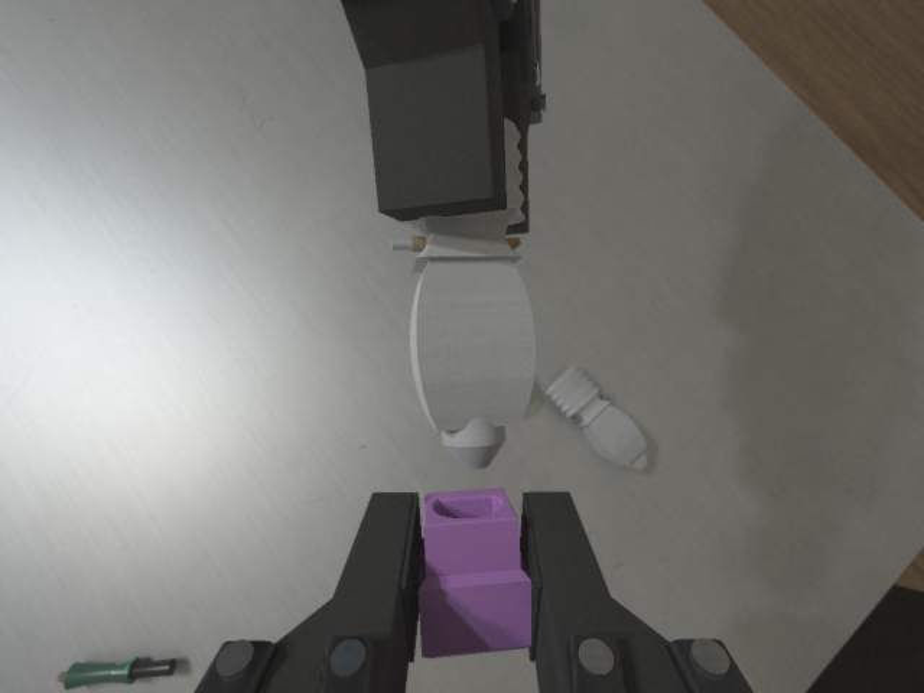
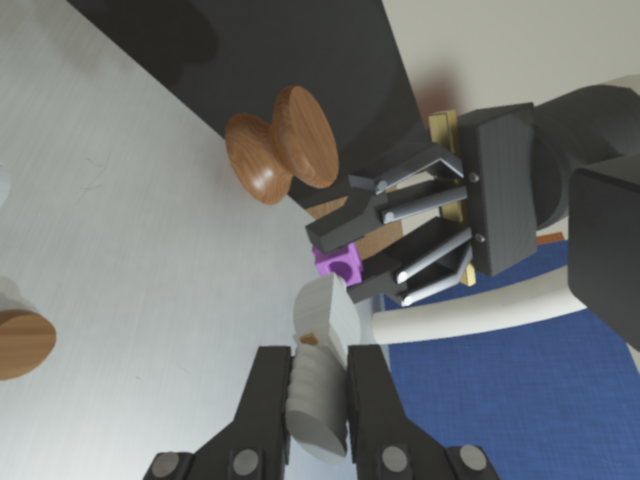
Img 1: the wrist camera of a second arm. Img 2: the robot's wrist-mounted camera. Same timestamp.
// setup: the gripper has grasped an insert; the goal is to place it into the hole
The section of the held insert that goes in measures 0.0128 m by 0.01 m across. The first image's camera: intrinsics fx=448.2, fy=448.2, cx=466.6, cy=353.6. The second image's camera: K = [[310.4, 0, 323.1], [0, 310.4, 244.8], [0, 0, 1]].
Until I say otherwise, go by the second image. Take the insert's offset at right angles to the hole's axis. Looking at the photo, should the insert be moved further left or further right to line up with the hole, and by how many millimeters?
Further right, 3.0 mm

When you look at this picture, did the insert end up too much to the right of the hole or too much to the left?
left

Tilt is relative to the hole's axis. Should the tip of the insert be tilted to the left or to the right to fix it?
The tip should be tilted to the left.

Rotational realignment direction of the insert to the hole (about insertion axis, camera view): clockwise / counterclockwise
clockwise

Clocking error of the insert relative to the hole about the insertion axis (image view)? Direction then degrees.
CCW 7 deg

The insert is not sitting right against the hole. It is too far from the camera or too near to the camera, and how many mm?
Too near to the camera, by 1.2 mm.

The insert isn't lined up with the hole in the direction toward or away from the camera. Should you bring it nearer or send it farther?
Farther

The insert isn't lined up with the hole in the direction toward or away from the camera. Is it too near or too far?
Too near
